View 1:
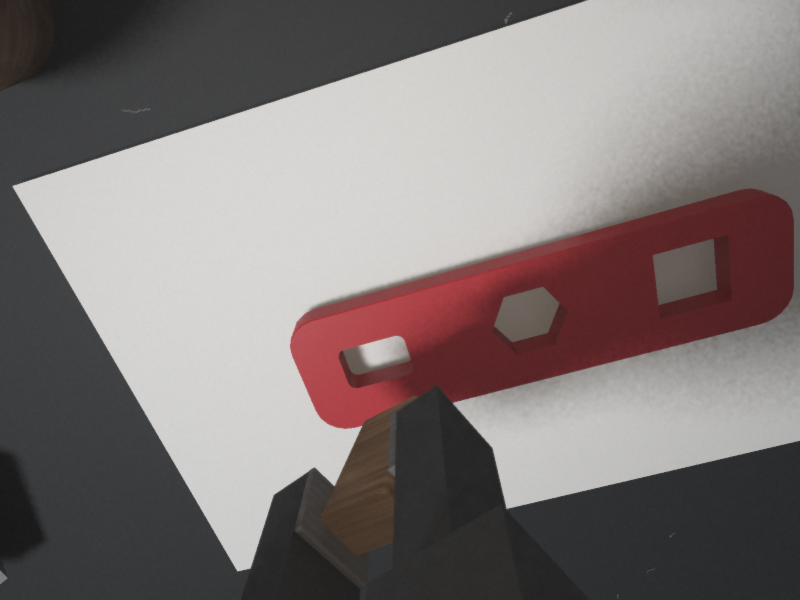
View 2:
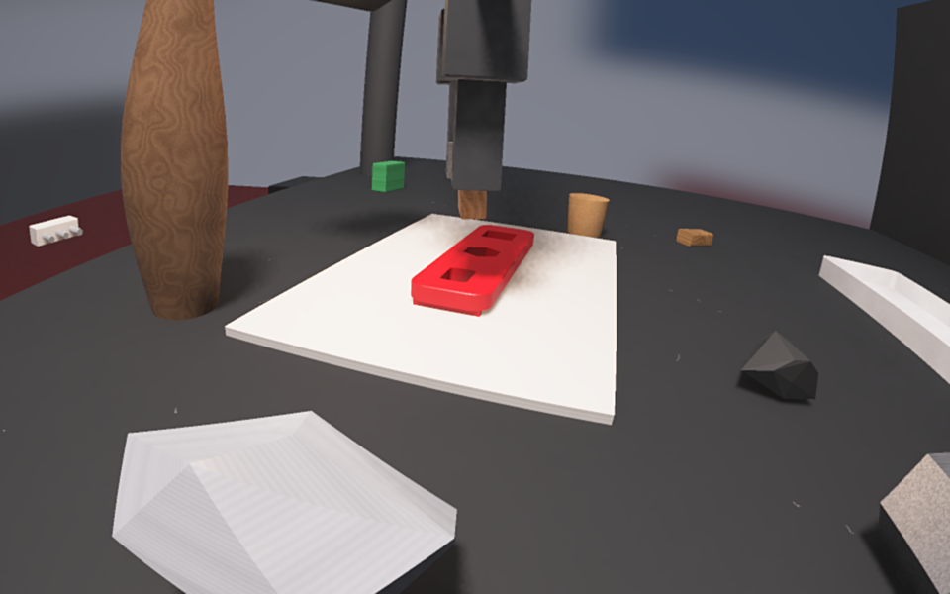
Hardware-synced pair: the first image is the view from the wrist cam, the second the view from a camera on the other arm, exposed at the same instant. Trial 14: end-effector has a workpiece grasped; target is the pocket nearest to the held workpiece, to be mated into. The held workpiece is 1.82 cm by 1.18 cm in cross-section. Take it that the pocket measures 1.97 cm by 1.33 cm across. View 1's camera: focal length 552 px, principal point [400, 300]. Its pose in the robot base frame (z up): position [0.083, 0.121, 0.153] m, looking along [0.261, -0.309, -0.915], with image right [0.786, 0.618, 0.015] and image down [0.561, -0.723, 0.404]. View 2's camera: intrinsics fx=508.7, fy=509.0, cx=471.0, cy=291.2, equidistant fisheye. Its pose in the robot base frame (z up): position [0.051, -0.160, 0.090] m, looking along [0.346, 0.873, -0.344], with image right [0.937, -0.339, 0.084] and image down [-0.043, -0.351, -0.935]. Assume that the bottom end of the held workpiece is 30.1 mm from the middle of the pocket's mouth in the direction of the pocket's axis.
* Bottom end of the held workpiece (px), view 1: [403, 426]
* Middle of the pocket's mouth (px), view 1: [376, 362]
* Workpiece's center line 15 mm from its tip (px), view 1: [387, 471]
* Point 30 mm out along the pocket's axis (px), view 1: [373, 426]
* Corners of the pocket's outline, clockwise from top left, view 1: [336, 352], [402, 334], [415, 373], [350, 389]
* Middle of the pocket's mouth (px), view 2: [458, 274]
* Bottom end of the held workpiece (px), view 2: [471, 210]
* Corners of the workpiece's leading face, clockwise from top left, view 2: [457, 202], [482, 201], [486, 218], [461, 219]
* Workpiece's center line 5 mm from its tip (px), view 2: [472, 200]
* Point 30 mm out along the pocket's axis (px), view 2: [463, 212]
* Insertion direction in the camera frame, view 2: [-0.08, 0.94, 0.34]
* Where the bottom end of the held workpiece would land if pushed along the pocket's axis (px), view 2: [466, 271]
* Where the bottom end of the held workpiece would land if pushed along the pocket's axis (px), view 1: [401, 362]
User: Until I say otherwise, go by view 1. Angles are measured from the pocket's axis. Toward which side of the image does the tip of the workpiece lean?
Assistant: Right
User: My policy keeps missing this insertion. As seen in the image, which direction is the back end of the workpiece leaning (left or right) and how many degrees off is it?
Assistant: Left, 15 degrees
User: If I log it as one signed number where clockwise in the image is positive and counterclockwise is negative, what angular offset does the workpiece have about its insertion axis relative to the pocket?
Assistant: -22°
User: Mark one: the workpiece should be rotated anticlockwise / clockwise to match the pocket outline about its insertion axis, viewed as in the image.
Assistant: clockwise
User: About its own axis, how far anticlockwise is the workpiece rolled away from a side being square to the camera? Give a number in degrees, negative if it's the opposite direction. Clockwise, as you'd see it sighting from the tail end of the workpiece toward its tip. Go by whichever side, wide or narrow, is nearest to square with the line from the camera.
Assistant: -36
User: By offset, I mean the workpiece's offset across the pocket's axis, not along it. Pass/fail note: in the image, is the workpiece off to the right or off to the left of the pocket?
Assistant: Off to the right
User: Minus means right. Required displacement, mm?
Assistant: 7.4 mm
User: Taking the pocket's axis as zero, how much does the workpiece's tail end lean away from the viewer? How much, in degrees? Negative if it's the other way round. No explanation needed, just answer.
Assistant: 5
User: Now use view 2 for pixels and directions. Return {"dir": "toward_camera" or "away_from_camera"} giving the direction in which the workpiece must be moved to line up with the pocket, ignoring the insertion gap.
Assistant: {"dir": "toward_camera"}
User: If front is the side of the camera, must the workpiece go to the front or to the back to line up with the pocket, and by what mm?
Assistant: To the front, 6.3 mm.
